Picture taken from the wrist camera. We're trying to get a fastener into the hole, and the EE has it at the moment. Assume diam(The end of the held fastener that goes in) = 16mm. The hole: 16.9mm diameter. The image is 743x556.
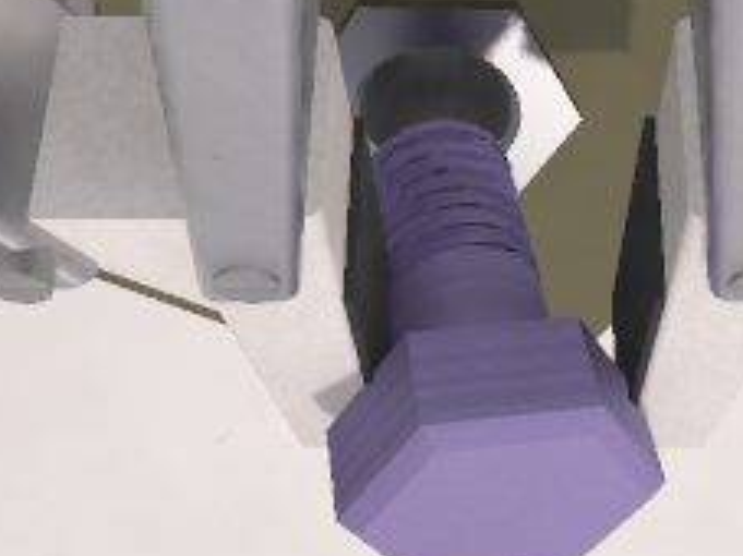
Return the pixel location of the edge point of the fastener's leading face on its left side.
[368, 179]
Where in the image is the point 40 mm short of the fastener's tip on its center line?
[501, 488]
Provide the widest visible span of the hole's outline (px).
152 px
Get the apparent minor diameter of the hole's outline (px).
120 px
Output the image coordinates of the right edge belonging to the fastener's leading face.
[503, 165]
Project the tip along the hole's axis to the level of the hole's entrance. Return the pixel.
[435, 117]
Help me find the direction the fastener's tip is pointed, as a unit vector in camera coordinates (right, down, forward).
[-0.17, -0.77, 0.62]
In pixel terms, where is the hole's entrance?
[436, 117]
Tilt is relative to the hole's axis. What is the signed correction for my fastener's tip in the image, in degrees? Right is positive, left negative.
7°
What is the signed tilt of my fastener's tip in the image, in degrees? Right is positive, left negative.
-7°
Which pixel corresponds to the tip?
[436, 172]
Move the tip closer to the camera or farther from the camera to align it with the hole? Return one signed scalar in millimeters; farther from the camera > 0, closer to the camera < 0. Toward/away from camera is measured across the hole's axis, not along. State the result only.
0.0
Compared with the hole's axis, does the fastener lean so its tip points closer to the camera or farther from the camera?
closer
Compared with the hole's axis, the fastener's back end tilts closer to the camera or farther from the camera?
farther
